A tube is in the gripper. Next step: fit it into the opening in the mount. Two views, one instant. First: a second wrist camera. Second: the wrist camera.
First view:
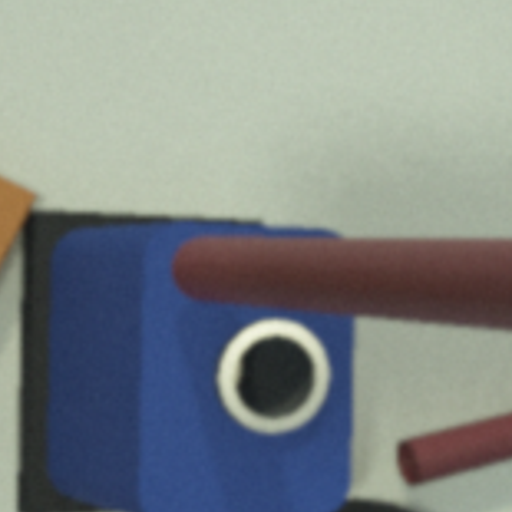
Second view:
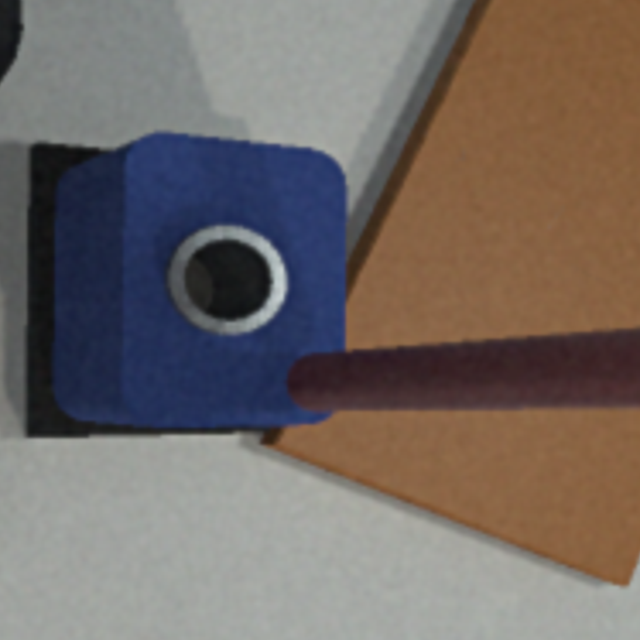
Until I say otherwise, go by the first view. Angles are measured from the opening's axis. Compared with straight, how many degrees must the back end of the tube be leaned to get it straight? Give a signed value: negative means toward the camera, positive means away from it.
+2°
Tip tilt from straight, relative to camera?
2° away from the camera.
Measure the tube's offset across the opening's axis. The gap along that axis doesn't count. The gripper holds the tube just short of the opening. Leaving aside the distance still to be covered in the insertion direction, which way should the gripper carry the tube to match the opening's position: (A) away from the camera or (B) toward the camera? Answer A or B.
A
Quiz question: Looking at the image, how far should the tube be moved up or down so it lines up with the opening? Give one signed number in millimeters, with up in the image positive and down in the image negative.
-15.2 mm
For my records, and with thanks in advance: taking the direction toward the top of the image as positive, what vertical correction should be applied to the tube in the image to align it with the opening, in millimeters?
-15.2 mm
